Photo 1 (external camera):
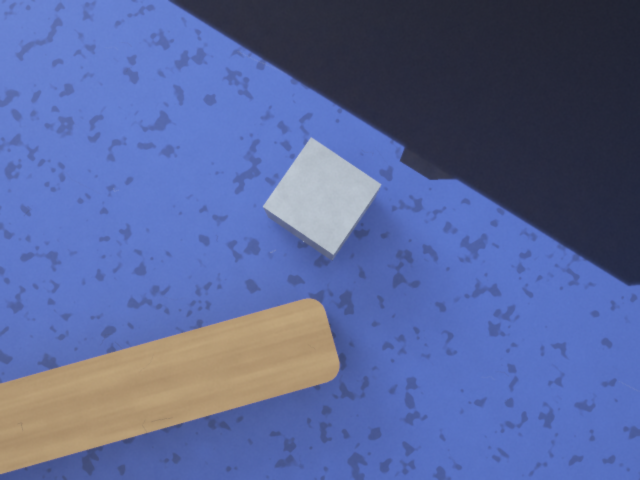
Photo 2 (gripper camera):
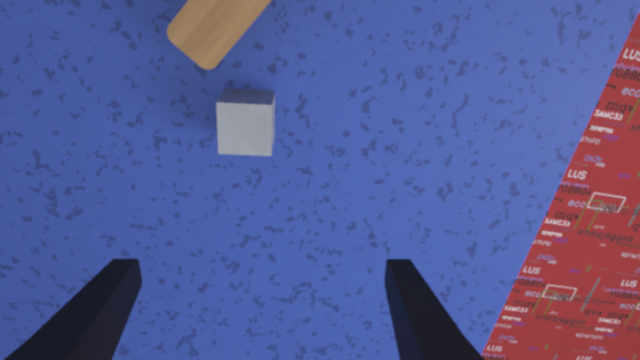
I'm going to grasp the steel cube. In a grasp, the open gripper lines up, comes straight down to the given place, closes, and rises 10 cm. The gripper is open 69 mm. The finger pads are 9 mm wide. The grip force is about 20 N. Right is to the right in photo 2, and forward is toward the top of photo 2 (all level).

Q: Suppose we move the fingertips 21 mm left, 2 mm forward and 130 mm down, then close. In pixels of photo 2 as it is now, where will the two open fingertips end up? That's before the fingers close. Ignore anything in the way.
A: (179, 119) and (308, 120)

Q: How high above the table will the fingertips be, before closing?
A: 5 mm

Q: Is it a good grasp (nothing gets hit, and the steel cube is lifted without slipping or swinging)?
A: Yes.

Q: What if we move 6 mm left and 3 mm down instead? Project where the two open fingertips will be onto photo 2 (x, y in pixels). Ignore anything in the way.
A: (120, 265) and (361, 265)

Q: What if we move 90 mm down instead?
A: (203, 149) and (353, 150)

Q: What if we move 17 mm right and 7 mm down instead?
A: (206, 255) and (438, 255)

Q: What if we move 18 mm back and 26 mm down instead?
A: (173, 265) and (370, 265)

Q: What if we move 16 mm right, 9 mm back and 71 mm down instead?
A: (235, 183) and (394, 184)

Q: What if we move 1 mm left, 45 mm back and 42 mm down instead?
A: (190, 297) and (359, 296)

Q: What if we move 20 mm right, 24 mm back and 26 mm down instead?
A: (233, 277) and (425, 276)

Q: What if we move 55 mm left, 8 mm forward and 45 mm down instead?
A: (20, 179) and (215, 181)
